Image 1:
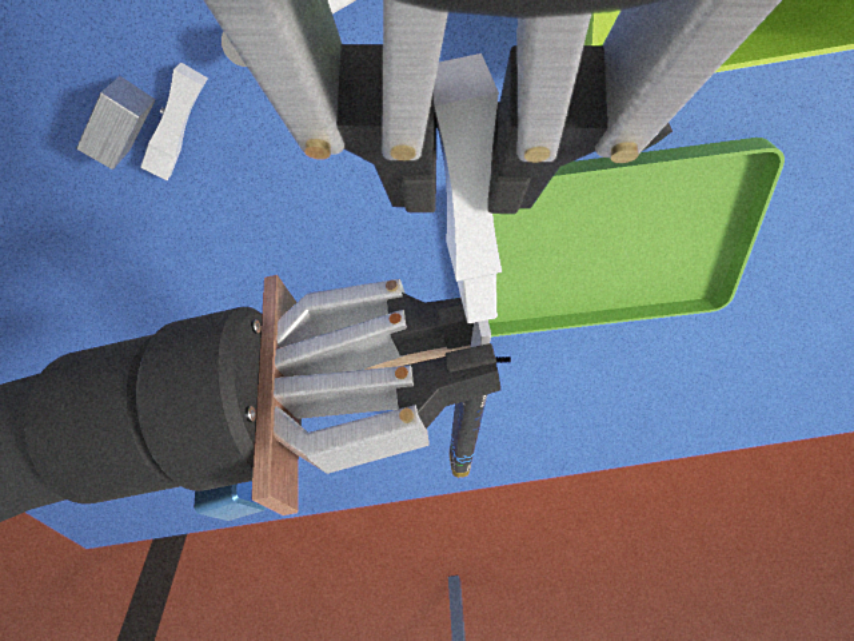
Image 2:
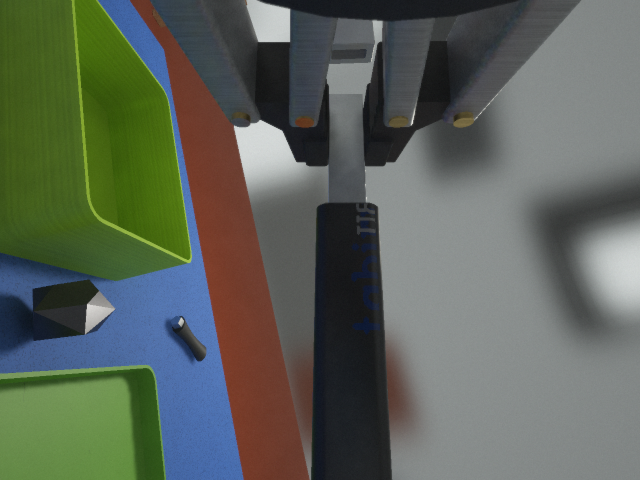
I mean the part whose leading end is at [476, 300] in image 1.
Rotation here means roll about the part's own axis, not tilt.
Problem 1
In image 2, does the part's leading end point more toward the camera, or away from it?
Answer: Toward
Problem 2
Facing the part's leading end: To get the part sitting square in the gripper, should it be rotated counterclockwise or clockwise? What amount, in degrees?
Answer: Counterclockwise, 10°
